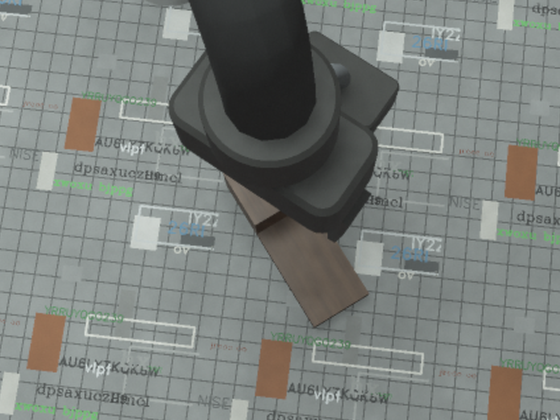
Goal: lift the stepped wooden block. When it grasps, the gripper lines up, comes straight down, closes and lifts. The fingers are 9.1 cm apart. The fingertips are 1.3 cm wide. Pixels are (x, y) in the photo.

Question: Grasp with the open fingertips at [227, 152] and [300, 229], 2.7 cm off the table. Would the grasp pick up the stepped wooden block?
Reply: Yes.
